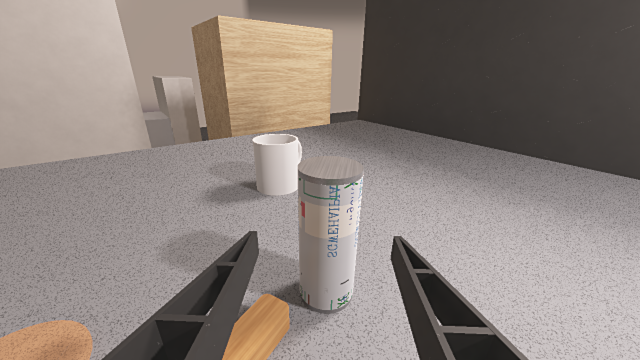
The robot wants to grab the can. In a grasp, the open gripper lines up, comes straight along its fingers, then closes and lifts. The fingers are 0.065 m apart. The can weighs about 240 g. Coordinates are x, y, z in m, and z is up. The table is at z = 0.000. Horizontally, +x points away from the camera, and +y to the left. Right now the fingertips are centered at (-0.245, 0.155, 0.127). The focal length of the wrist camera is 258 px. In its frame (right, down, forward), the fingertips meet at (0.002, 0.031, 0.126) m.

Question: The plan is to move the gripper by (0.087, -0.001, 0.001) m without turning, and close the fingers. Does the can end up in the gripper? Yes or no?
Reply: Yes

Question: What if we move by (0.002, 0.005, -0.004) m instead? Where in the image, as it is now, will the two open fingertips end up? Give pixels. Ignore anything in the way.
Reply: (249, 245) and (379, 250)

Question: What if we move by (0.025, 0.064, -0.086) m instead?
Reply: (185, 319) and (276, 323)
